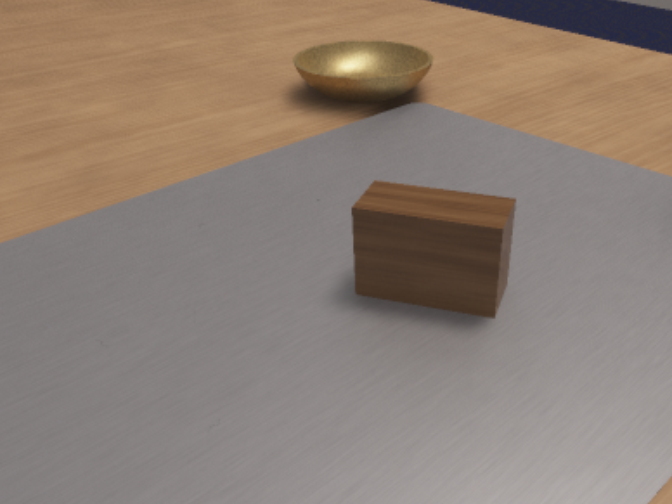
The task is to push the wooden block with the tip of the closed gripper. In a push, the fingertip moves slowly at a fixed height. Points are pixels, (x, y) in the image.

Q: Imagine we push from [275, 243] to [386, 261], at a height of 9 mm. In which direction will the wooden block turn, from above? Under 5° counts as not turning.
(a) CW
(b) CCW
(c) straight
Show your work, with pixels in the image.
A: In the image, it goes mostly right.
The center of mass is at [433, 248]. Projected to the push's height, it's at [432, 268].
The push's line passes through the center of mass.
Pushing right, through the center of mass, slides it with almost no turn.
Answer: c
